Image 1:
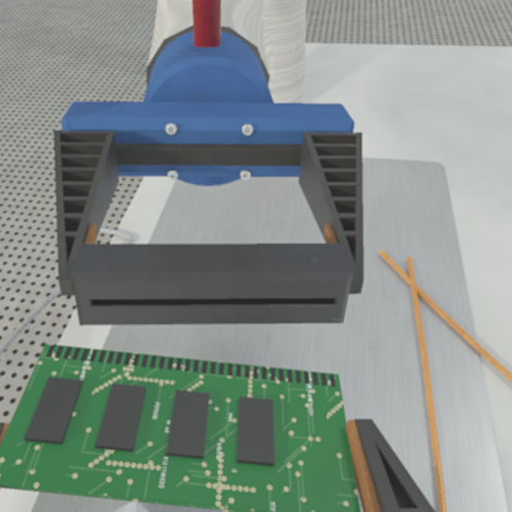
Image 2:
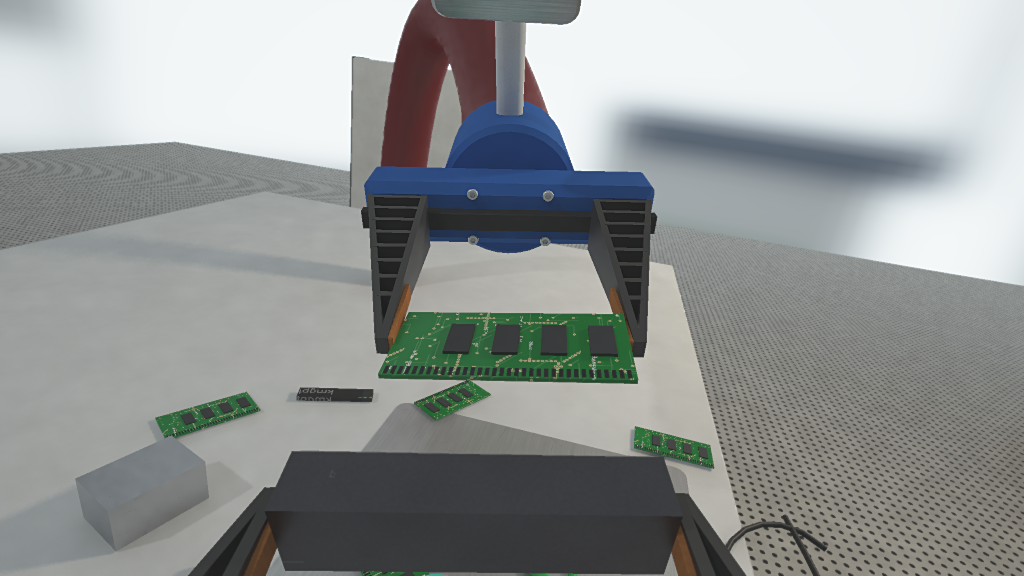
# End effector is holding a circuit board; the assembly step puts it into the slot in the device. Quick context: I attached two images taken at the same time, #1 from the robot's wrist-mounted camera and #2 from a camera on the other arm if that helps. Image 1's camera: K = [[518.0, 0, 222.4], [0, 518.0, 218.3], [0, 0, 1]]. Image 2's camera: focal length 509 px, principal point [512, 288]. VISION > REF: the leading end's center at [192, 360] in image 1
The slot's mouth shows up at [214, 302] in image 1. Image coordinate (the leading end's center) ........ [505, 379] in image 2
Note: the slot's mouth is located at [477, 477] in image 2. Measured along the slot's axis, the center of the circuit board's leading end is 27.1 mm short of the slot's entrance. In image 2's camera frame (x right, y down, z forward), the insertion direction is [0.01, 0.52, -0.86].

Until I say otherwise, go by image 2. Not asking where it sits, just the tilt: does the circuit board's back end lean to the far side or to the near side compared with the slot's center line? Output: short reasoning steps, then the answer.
Leading end at [505, 379]
30 mm back along its center line: [513, 320]
If it were straight, that would be at [505, 316]
The difference has a component of 3.9 px to the far side
At about 2.6 px/mm, that's 3.9 / 2.6 = 1.5 mm
Its back end leans asin(1.5 / 30) = 3° that way, so its leading end points to the near side
Answer: far side
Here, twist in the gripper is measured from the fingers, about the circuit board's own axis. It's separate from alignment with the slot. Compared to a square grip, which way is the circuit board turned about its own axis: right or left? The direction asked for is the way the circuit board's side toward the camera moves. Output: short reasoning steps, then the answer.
Across its leading end, its midline runs from [382, 376] to [632, 381]
Square in the fingers, that would run from [381, 370] to [632, 387]
So it's rolled about 3° left
Answer: left
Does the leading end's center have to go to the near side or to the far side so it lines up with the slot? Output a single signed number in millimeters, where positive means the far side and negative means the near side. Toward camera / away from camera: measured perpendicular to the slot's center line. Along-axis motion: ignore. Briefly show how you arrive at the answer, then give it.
Image 2: leading end at [505, 379], slot at [477, 477]
Image 1: leading end at [192, 360], slot at [214, 302]
Let g be the gap along the axis, d the offset away from image 2's camera, and s the offset to the right in image 2
s ≈ 5.9 mm
In image 2 it looks 24.8 mm out along the axis: 0.78 g - 0.62 d + 0.02 s = 24.8
In image 1 it looks 13.3 mm out along the axis: 0.65 g + 0.76 d - 0.02 s = 13.3
Solving: g = 27.2 mm, d = -5.6 mm
Answer: +5.6
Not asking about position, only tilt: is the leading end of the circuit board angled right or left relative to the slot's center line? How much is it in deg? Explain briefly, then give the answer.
Leading end at [505, 379]
30 mm back along its center line: [513, 320]
If it were straight, that would be at [505, 316]
The difference has a component of 8.2 px right
At about 3.14 px/mm, that's 8.2 / 3.14 = 2.6 mm
Its back end leans asin(2.6 / 30) = 5° that way, so its leading end points left
Answer: left, 5°
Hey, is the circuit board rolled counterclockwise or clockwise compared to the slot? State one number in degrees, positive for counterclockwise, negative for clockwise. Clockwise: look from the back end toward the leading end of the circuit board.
-4
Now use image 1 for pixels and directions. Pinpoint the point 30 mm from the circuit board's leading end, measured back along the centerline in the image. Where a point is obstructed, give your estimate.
[175, 485]
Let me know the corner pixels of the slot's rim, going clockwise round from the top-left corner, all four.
[93, 300], [333, 299], [332, 305], [94, 306]
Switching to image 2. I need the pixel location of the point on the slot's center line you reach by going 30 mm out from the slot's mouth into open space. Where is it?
[483, 387]
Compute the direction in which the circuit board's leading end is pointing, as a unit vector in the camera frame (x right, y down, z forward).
[-0.08, 0.47, -0.88]
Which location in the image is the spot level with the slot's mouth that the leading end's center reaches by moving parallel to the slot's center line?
[504, 461]
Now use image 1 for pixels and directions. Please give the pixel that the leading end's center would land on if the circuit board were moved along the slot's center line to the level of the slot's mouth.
[193, 288]
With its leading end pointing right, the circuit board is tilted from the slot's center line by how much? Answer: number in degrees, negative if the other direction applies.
+5
